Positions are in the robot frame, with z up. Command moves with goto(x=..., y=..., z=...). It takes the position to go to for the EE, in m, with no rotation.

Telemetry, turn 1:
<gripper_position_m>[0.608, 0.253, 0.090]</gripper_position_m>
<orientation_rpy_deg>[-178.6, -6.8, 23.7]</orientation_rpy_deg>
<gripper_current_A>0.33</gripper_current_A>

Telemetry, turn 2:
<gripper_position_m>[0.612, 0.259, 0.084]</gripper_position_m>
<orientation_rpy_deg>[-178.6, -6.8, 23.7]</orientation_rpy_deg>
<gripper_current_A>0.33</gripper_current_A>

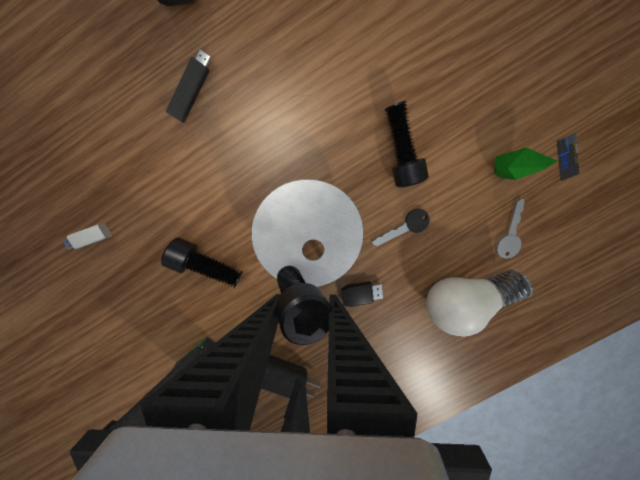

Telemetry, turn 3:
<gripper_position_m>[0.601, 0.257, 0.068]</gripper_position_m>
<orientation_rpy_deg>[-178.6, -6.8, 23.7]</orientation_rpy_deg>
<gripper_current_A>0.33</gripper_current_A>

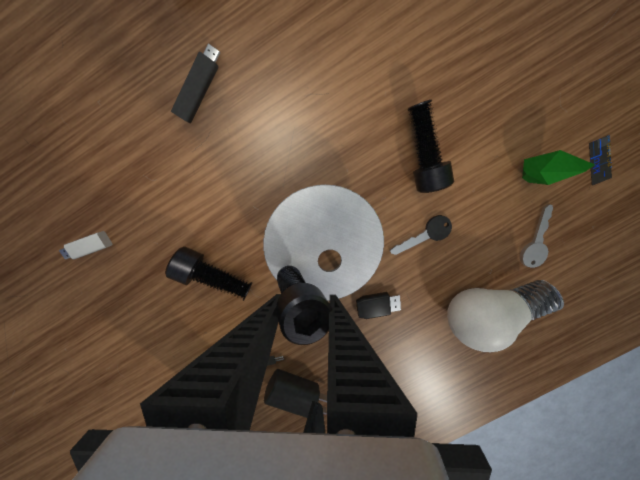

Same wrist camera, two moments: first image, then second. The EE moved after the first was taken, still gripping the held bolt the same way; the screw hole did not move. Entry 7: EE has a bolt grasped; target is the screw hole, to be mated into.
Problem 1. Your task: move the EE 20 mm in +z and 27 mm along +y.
goto(x=0.601, y=0.284, z=0.088)

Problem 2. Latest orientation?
[-178.6, -6.8, 23.7]

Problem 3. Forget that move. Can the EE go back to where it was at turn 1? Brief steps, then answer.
Now at [0.601, 0.257, 0.068]
Move by [0.007, -0.004, 0.022]
x: 0.601 + 0.007 = 0.608
y: 0.257 - 0.004 = 0.253
z: 0.068 + 0.022 = 0.090
=> goto(x=0.608, y=0.253, z=0.090)
